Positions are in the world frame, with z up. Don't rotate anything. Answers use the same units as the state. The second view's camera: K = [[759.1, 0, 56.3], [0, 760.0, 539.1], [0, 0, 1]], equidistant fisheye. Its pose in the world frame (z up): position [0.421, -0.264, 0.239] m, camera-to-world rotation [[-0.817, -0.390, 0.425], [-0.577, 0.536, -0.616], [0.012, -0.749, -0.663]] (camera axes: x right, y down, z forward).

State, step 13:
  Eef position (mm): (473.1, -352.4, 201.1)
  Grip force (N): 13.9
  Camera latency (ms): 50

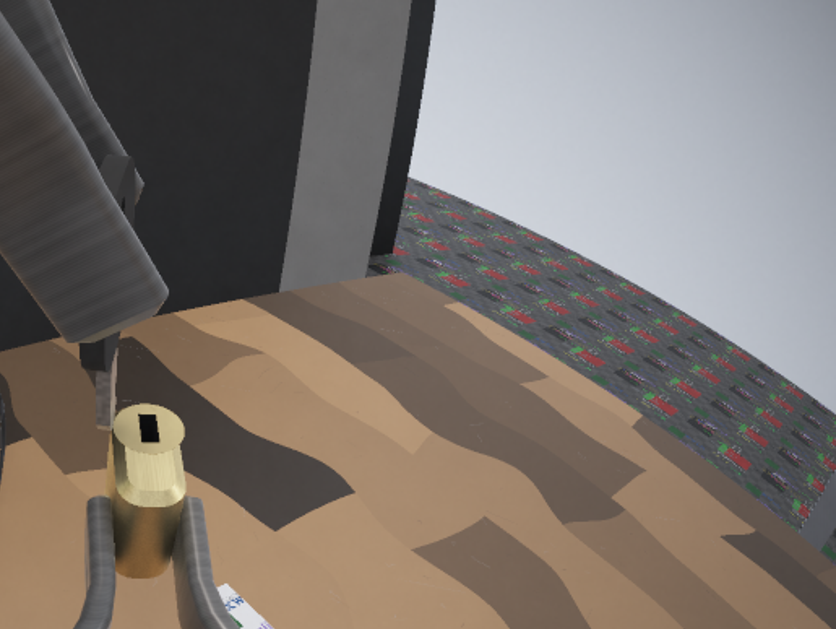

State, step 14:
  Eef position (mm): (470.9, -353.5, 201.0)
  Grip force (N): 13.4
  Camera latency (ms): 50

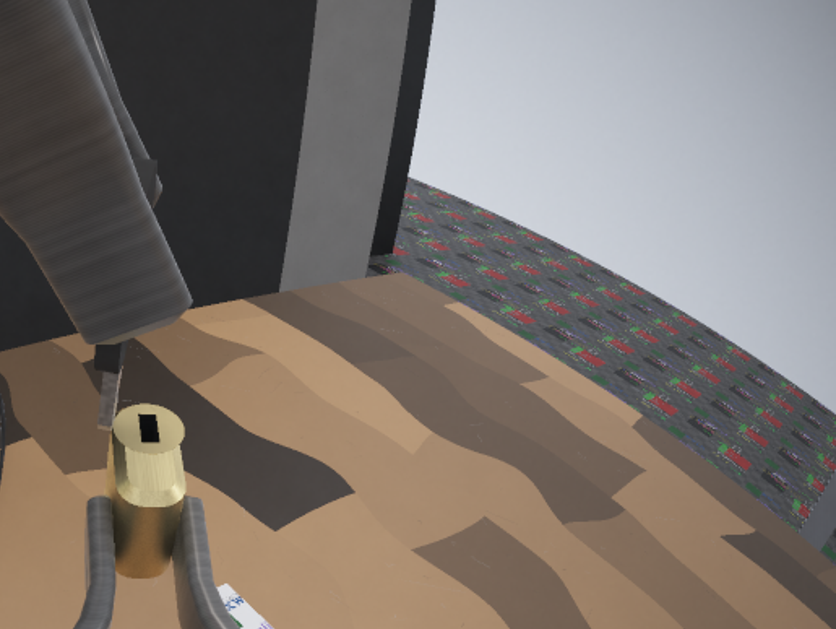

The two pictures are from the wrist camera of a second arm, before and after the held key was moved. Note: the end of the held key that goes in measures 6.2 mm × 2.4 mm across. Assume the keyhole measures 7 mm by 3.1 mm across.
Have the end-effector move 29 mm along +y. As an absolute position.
(470.9, -324.5, 201.0)

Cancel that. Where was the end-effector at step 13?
(473.1, -352.4, 201.1)

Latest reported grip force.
13.4 N
